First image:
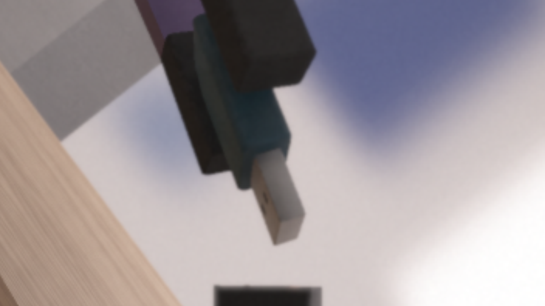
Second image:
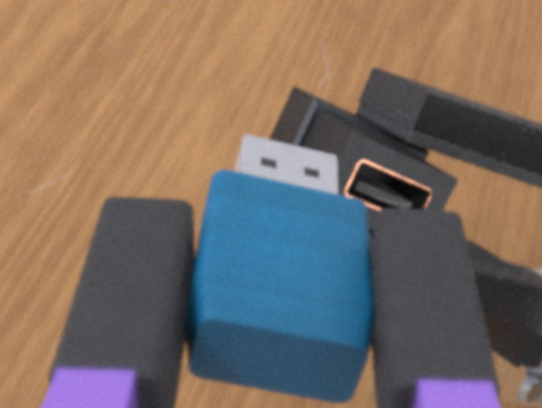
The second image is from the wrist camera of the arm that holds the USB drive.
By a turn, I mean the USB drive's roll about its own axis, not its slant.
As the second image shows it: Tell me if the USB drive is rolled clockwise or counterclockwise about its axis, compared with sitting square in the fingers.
clockwise
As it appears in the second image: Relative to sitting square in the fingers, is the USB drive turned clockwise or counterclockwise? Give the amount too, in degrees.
clockwise, 12°
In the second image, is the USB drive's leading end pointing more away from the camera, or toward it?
away
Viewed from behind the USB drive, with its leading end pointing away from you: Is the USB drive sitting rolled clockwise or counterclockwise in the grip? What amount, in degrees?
clockwise, 12°
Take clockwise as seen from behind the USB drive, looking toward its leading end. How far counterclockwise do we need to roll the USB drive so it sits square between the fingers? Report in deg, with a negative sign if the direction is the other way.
12
